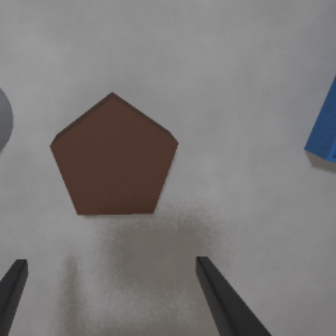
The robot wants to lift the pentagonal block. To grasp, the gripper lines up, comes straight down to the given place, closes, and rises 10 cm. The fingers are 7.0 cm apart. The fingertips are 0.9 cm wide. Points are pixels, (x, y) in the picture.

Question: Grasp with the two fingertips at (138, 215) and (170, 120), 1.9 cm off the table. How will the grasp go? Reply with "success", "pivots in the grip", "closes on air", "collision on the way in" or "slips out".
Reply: success
